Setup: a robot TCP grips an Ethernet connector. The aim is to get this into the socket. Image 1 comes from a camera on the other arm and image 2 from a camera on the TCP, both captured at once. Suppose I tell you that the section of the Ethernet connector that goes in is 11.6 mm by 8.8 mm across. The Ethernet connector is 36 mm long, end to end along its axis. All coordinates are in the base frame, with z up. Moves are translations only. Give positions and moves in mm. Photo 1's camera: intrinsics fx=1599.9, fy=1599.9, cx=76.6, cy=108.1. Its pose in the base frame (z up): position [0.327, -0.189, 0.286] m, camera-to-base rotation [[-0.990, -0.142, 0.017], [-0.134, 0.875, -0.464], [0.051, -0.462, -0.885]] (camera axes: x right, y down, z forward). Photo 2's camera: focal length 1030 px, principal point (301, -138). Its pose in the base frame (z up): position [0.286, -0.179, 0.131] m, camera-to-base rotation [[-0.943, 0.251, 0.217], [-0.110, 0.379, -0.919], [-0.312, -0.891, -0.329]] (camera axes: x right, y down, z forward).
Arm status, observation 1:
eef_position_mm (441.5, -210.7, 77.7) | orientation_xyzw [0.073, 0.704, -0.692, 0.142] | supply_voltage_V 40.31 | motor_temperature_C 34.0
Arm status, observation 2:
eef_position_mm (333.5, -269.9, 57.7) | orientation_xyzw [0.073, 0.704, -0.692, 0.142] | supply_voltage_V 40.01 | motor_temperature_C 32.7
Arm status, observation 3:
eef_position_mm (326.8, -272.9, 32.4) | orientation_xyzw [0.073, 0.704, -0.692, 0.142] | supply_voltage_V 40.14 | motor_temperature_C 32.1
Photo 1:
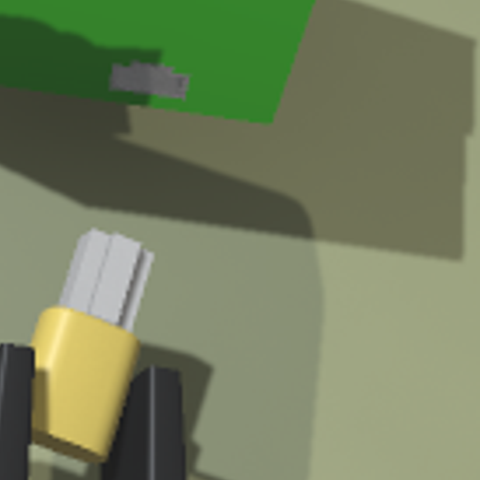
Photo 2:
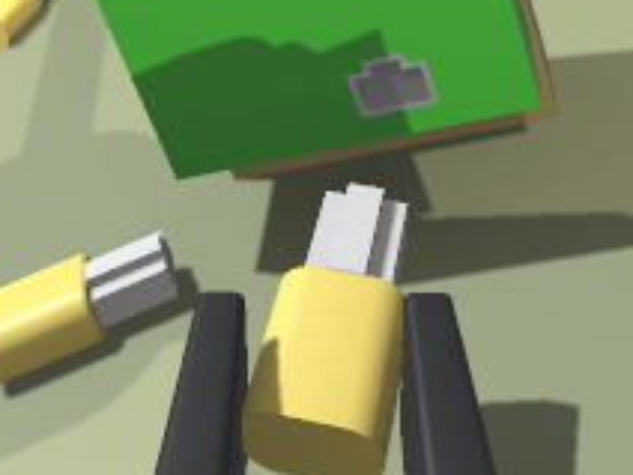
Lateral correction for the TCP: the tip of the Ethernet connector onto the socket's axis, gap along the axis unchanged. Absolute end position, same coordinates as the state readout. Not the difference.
(324.9, -272.9, 29.4)
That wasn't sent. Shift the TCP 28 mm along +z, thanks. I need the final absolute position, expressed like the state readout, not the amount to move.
(326.8, -272.9, 60.4)
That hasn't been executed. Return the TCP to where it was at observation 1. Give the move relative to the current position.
(114.7, 62.2, 45.3)
